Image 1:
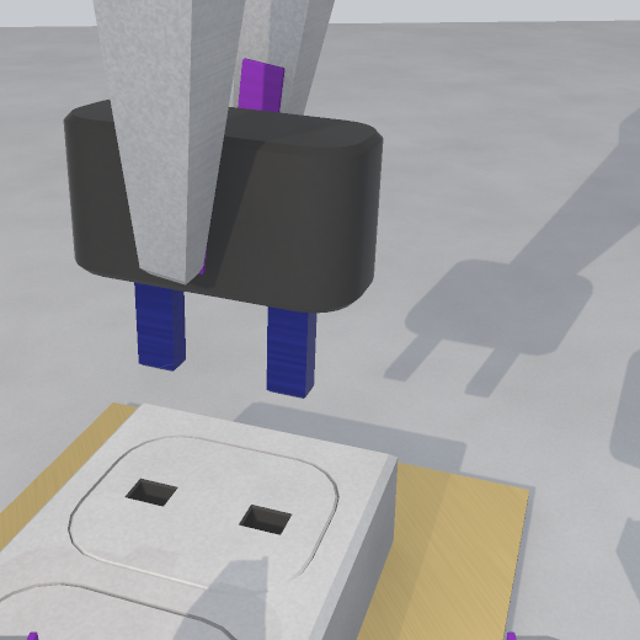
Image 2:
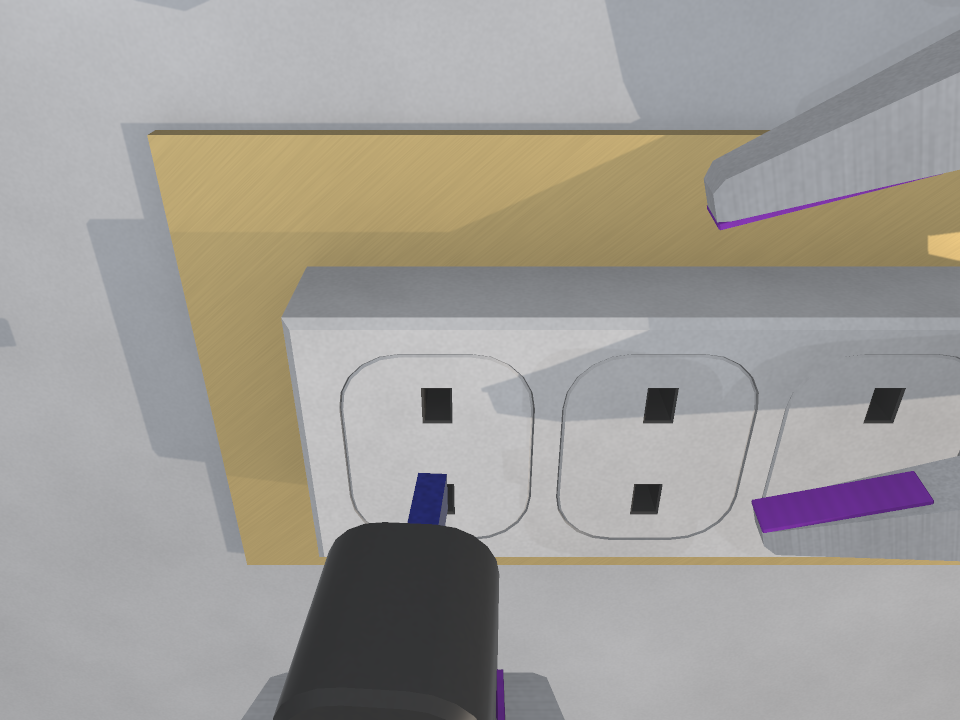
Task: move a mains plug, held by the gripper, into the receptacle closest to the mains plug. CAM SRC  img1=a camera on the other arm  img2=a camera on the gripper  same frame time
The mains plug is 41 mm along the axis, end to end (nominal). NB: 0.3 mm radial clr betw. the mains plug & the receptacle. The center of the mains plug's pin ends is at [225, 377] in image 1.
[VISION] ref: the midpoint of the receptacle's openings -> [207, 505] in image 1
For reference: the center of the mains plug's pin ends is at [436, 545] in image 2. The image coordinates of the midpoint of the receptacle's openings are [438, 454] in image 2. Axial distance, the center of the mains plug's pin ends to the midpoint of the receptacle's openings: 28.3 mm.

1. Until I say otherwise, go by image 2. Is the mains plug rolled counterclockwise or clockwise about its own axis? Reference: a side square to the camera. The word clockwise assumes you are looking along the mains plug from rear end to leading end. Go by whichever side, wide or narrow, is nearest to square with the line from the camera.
Counterclockwise
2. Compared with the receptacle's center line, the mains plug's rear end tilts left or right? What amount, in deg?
Left, 4°
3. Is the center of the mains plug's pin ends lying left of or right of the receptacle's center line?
Right
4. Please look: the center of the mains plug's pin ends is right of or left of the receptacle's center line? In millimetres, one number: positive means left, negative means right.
-0.6
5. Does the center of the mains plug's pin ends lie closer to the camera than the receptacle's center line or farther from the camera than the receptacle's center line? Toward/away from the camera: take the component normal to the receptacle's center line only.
Closer
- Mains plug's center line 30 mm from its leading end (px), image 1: [223, 193]
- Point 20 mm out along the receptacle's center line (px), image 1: [200, 410]
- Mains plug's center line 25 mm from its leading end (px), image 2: [411, 697]
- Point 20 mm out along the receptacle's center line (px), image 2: [432, 531]
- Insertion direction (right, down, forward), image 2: [0.00, -0.52, 0.86]
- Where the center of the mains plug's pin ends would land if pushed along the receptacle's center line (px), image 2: [444, 431]
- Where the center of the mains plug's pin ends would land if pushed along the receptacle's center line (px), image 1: [232, 516]
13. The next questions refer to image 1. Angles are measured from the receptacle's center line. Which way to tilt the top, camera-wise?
Toward the camera.
